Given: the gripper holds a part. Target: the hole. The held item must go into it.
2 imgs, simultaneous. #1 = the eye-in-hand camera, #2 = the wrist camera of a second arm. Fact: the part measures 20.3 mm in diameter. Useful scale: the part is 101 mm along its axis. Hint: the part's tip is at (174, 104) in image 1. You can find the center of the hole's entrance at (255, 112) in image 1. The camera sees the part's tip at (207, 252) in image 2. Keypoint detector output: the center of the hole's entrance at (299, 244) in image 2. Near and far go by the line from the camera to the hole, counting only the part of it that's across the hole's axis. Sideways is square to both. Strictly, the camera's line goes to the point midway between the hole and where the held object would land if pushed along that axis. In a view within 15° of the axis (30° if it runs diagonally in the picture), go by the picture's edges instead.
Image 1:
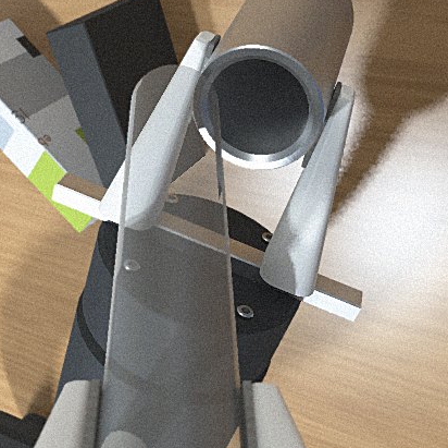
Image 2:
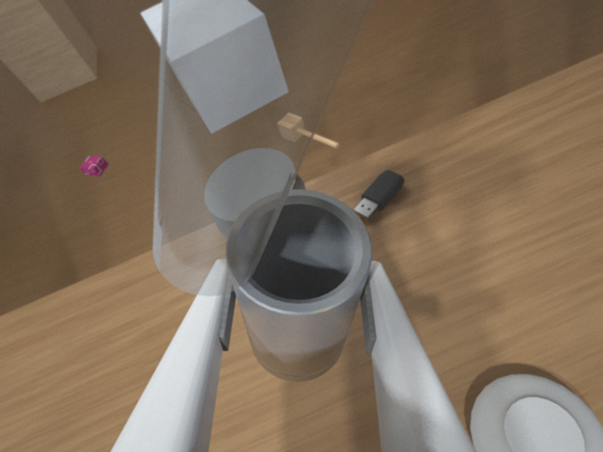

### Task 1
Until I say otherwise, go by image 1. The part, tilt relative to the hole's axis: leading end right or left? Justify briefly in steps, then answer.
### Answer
Leading end at (174, 104)
50 mm back along its center line: (173, 245)
If it were straight, that would be at (92, 234)
The difference has a component of 76.6 px right
At about 5.5 px/mm, that's 76.6 / 5.5 = 13.9 mm
Its tail end leans asin(13.9 / 50) = 16° that way, so its leading end points left
=> left
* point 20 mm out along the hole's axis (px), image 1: (234, 158)
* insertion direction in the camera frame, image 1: [0.31, -0.68, 0.67]
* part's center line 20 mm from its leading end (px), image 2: (223, 185)
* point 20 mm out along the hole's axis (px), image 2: (300, 181)
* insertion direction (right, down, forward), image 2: [-0.01, 0.57, 0.82]
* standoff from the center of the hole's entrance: 2.9 mm
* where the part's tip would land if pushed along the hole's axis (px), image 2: (210, 259)
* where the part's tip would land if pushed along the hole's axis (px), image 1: (178, 98)
